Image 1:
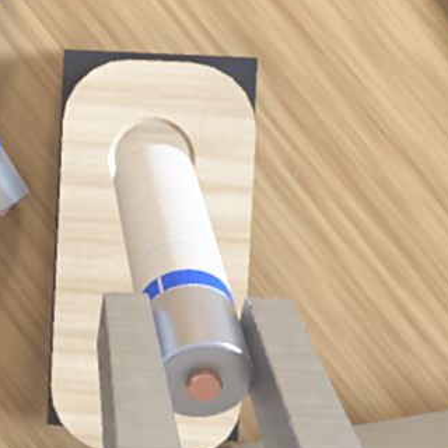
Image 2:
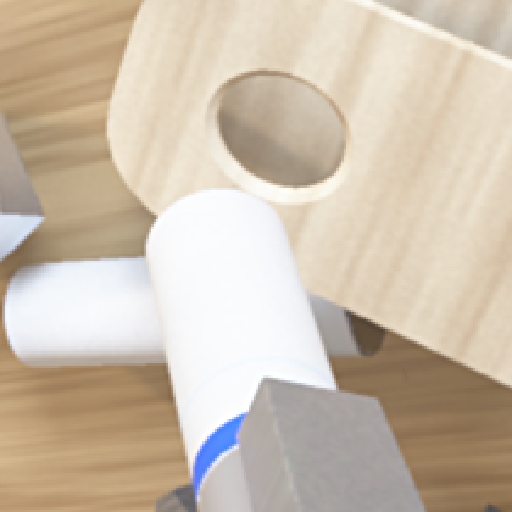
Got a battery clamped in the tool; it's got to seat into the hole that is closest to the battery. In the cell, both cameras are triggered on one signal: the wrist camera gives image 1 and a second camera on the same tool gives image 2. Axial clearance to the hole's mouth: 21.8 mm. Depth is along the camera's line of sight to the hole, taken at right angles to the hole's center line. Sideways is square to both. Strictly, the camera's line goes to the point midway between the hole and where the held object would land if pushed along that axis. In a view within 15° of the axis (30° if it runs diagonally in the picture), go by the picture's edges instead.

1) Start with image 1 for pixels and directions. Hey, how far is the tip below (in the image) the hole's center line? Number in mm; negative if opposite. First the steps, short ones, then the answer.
Tip at (153, 177), hole at (151, 159)
Gap along the axis ≈ 21.8 mm
Pushed straight in, it lands at (151, 163)
Its miss has a component of 4.3 px down in the image
Scale that way ≈ 5.05 px/mm
Offset = 4.3 / 5.05 = 0.9 mm
Answer: 0.9

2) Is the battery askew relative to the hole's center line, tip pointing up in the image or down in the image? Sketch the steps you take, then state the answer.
Tip at (153, 177)
50 mm back along its center line: (203, 382)
If it were straight, that would be at (160, 223)
The difference has a component of 168.2 px down in the image
At about 7.32 px/mm, that's 168.2 / 7.32 = 23.0 mm
Its back end leans asin(23.0 / 50) = 27° that way, so its tip points up in the image
Answer: up

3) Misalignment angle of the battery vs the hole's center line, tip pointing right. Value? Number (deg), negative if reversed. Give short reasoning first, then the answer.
Tip at (153, 177)
50 mm back along its center line: (203, 382)
If it were straight, that would be at (160, 223)
The difference has a component of 46.0 px right
At about 7.49 px/mm, that's 46.0 / 7.49 = 6.1 mm
Its back end leans asin(6.1 / 50) = 7° that way, so its tip points left
Answer: -7
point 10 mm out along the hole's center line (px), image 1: (152, 165)
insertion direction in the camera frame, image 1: [0.14, -0.03, 0.99]
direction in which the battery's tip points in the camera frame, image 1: [0.00, -0.49, 0.87]
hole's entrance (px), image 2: (277, 137)
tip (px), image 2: (215, 246)
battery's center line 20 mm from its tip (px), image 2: (247, 368)
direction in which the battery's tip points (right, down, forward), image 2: [0.00, -0.49, 0.87]
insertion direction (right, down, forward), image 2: [0.48, -0.47, 0.74]
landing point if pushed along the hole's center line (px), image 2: (284, 141)
